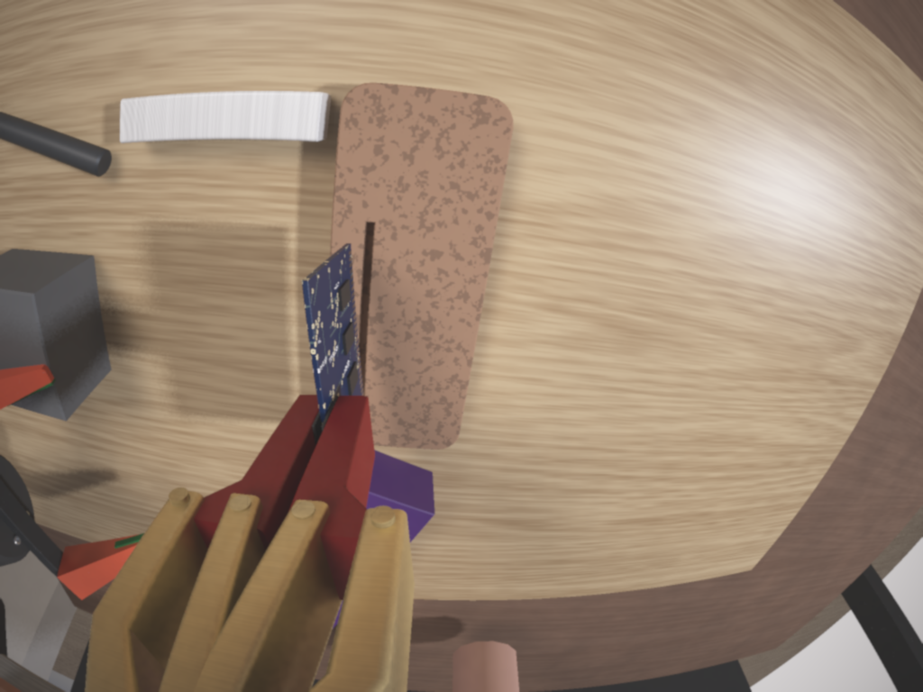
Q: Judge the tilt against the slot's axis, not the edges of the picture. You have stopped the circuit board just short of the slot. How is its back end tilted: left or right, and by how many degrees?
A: Left, 5°
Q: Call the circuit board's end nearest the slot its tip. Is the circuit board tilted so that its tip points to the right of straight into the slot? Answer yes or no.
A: yes
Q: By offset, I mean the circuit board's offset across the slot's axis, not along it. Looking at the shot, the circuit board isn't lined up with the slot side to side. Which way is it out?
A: Right
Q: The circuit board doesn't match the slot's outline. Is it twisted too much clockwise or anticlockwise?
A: anticlockwise
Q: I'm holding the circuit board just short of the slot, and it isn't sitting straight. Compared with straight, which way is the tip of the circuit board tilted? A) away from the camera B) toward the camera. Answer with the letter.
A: A
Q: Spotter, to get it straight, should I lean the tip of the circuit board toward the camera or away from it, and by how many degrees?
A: Toward the camera, 5°
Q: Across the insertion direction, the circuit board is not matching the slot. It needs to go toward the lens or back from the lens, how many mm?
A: Toward the lens, 3.8 mm.
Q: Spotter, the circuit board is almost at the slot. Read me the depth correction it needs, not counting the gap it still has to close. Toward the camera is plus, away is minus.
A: +3.8 mm
